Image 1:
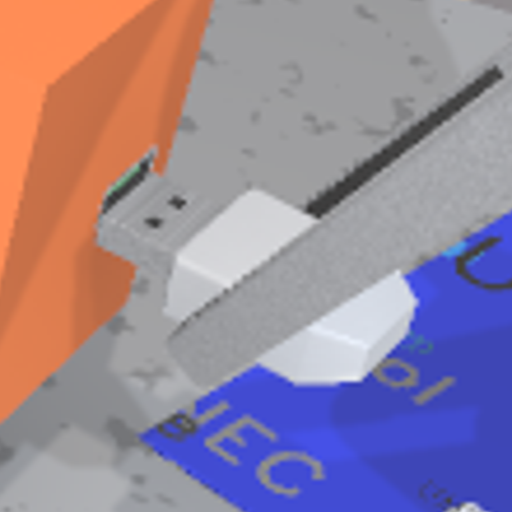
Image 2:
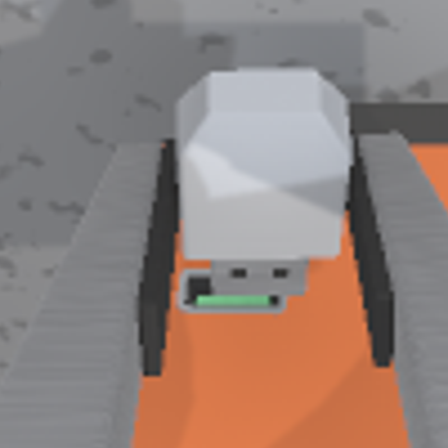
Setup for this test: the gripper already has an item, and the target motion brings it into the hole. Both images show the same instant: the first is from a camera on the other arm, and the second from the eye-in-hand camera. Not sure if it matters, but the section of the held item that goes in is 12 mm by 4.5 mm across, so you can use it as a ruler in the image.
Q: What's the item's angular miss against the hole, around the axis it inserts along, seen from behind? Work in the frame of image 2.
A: 5 degrees counterclockwise
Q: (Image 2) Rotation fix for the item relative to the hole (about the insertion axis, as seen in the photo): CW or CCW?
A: CW
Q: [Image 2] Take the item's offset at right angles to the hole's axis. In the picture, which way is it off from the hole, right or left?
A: right
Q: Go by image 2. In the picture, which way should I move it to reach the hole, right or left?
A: left
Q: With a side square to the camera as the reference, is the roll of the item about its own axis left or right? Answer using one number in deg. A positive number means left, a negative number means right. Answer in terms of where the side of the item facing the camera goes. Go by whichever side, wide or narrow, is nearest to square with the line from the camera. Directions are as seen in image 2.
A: -3
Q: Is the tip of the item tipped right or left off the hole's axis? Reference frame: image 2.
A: left
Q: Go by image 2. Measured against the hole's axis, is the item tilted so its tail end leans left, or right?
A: right
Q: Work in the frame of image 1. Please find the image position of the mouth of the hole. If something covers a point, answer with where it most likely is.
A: (126, 188)
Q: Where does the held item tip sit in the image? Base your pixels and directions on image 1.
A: (123, 207)
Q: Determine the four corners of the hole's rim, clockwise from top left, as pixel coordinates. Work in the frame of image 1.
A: (107, 192), (153, 151), (144, 183), (98, 224)
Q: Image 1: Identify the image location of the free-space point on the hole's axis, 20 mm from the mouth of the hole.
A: (269, 252)
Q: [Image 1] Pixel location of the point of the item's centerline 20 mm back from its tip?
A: (261, 277)
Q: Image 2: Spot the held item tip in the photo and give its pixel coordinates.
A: (258, 282)
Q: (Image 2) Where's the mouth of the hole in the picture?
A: (232, 291)
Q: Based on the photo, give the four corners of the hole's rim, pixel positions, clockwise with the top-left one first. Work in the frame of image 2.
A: (187, 274), (281, 276), (279, 307), (184, 305)
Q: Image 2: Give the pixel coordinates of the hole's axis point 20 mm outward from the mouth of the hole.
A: (220, 199)
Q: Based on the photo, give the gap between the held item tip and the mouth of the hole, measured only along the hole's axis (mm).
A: 1.5 mm
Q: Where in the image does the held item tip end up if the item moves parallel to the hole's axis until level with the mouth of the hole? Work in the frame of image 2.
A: (258, 288)
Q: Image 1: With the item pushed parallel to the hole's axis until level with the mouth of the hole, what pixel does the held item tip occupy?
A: (112, 202)
